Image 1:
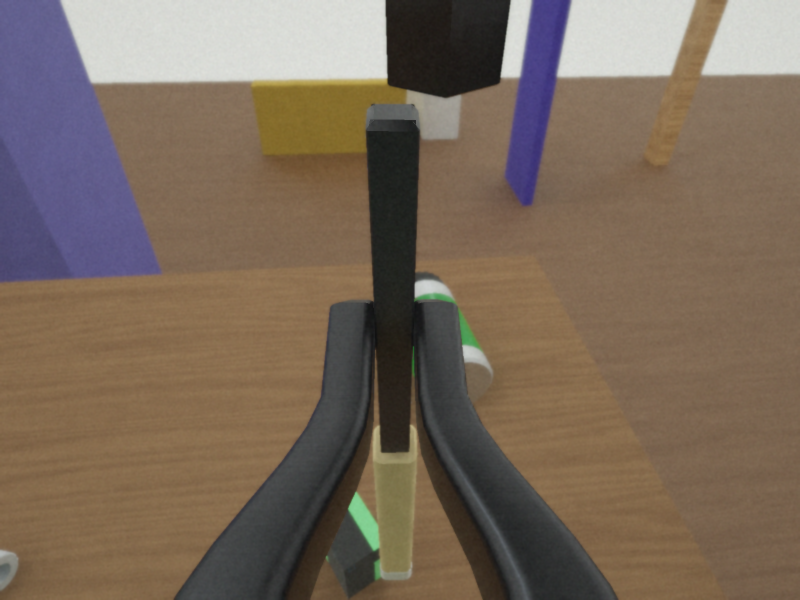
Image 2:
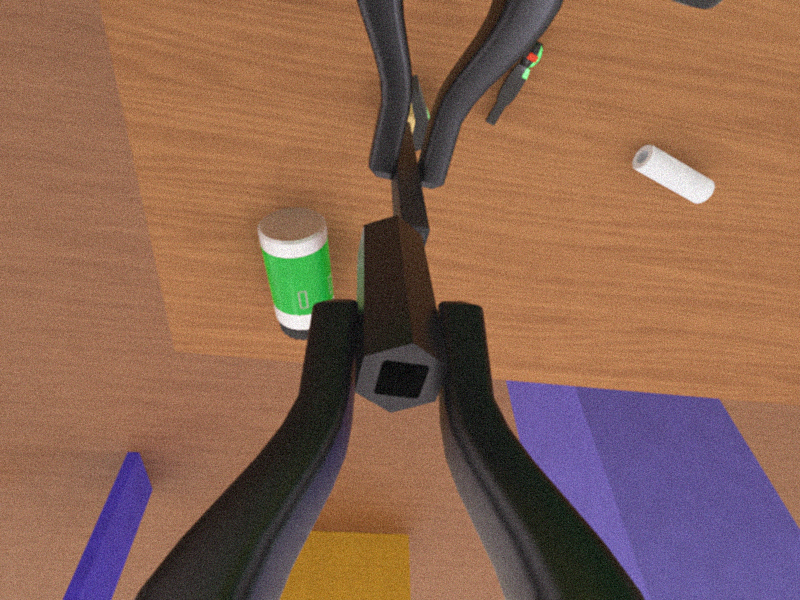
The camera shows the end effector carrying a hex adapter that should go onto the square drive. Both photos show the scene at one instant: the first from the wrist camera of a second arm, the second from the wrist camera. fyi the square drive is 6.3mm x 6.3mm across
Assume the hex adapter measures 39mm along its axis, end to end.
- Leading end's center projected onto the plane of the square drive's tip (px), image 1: [438, 113]
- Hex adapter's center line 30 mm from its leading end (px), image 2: [397, 339]
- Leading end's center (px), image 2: [389, 244]
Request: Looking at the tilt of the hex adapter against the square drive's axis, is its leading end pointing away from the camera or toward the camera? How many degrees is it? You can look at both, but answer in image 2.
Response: Away, 1.2°
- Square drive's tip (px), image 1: [392, 111]
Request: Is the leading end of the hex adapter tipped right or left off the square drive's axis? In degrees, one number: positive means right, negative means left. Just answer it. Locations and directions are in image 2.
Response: -1.1
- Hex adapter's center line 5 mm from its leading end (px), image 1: [443, 23]
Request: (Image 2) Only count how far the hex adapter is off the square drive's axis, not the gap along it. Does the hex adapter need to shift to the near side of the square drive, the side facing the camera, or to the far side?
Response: far
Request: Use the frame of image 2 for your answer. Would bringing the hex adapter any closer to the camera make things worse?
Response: Yes
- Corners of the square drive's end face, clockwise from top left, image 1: [371, 102], [414, 102], [415, 121], [369, 121]
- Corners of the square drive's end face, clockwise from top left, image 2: [403, 227], [427, 232], [421, 253], [397, 248]
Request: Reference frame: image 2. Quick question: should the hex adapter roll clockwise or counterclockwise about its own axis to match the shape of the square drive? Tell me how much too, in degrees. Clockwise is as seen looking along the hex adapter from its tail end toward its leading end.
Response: Clockwise, 0.6°
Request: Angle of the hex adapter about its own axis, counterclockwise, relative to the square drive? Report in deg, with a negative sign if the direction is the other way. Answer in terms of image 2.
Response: 0.6
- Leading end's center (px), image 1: [441, 73]
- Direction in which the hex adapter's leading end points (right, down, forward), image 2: [-0.07, -0.59, 0.80]
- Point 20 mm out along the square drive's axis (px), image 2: [419, 296]
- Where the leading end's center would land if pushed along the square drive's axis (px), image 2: [388, 233]
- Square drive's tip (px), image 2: [412, 240]
